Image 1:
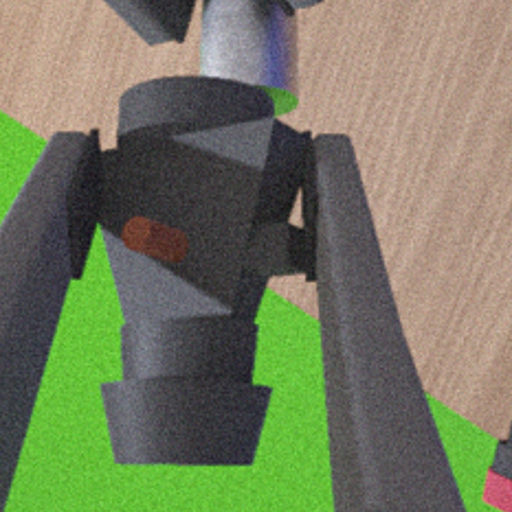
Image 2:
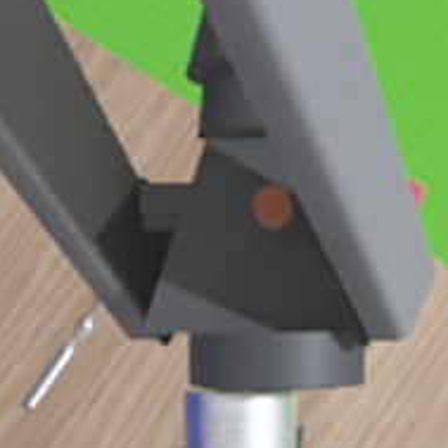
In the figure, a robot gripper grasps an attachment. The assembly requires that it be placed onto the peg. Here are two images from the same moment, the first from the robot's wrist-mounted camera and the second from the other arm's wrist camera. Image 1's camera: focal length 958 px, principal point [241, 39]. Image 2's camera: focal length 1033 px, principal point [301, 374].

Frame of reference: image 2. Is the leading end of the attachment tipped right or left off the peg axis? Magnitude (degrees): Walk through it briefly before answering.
Leading end at [277, 384]
30 mm back along its center line: [274, 194]
If it were straight, that would be at [274, 194]
The difference has a component of 0.0 px right
At about 6.33 px/mm, that's 0.0 / 6.33 = 0.0 mm
Its tail end leans asin(0.0 / 30) = 0° that way
Answer: 0 degrees
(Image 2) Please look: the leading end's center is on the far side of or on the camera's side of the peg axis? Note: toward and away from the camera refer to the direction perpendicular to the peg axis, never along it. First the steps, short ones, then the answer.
Image 2: leading end at [277, 384], peg at [239, 390]
Image 1: leading end at [197, 103], peg at [248, 102]
Let g be the gap along the axis, d the offset away from image 2's camera, and s the offset to the right in image 2
s ≈ 6.2 mm
In image 2 it looks 0.8 mm out along the axis: 1.0 g + 0.07 d = 0.8
In image 1 it looks -9.3 mm across the axis (right is positive): 0.56 d - 0.83 s = -9.3
Solving: g = 1.3 mm, d = -7.4 mm
Answer: camera's side
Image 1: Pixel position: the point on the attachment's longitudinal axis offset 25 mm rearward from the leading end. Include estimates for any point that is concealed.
[192, 241]
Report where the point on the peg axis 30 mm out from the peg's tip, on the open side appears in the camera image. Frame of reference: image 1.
[246, 266]
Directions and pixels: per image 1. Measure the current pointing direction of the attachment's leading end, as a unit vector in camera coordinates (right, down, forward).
[0.02, -0.91, 0.41]
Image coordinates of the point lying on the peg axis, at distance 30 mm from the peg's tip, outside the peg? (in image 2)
[236, 208]
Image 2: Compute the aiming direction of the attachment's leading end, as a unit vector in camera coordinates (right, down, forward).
[0.01, 1.00, 0.05]
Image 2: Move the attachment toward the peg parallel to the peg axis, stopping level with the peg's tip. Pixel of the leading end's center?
[277, 392]
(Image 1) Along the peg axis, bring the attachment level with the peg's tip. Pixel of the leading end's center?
[197, 96]
